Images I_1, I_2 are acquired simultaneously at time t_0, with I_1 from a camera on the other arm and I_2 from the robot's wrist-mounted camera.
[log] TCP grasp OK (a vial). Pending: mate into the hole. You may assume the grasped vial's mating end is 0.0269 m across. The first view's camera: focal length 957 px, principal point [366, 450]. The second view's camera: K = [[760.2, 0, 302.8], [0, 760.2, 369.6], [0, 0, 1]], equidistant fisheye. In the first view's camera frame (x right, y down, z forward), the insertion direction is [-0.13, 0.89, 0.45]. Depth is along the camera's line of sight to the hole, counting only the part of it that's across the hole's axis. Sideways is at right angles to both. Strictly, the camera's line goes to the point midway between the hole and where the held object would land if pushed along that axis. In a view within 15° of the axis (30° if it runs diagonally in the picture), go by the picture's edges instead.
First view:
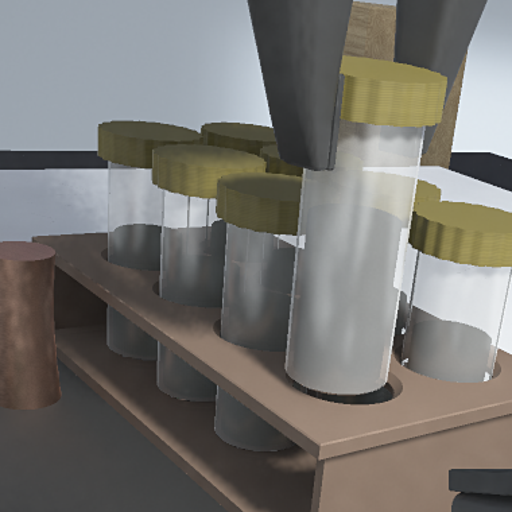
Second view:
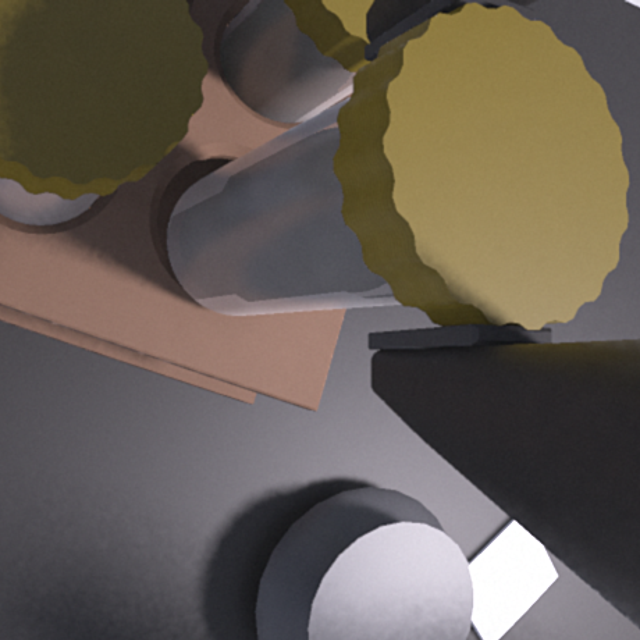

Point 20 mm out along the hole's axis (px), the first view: [353, 308]
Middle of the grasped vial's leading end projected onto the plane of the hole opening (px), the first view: [334, 384]
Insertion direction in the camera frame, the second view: [-0.44, 0.00, 0.90]
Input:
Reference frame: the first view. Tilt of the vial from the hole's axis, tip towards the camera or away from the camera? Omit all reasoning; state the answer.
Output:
Away
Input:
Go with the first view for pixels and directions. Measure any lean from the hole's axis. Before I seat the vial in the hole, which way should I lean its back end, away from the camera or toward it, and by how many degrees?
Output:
Away from the camera, by 2 degrees.
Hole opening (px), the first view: [344, 379]
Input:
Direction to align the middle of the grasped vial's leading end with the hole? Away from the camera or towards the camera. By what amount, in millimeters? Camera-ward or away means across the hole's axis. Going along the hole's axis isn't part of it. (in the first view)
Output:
Away, 3.7 mm
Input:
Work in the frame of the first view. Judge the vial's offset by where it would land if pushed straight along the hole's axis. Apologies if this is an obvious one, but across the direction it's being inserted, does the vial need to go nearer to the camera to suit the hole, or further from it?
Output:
further
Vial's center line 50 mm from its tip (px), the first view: [359, 182]
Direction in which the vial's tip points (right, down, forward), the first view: [-0.13, 0.87, 0.48]
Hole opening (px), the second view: [230, 222]
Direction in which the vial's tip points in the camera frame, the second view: [-0.46, -0.04, 0.89]
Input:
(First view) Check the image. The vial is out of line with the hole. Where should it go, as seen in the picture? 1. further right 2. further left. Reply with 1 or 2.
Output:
1
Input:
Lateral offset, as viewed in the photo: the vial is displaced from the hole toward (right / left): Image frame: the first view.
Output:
Left
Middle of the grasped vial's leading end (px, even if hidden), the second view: [235, 243]
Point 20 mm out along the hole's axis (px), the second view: [272, 201]
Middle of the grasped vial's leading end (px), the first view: [336, 374]
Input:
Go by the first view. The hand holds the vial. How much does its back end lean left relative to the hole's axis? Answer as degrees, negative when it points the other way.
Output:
0
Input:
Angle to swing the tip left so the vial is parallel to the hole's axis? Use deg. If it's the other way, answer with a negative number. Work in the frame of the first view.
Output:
0
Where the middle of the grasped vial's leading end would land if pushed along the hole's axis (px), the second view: [230, 245]
